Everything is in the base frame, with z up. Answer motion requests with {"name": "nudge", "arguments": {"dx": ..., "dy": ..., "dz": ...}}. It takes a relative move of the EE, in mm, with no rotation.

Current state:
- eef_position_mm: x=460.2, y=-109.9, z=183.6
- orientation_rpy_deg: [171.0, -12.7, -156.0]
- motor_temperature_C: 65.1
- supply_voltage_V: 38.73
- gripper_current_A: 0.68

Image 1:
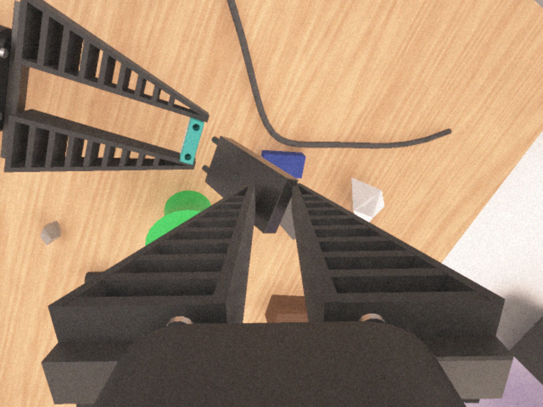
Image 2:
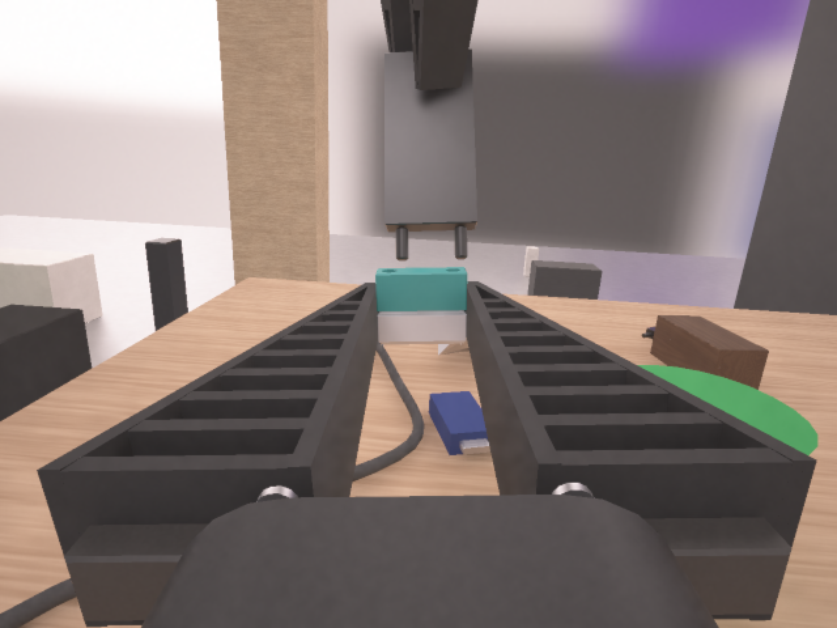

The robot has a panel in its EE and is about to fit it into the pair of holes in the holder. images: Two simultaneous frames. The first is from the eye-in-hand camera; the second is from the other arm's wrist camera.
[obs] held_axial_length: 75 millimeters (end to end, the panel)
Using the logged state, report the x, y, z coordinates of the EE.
x=460.2, y=-109.9, z=183.6
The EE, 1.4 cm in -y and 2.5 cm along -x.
{"name": "nudge", "arguments": {"dx": -25.0, "dy": -14.0, "dz": 0.0}}
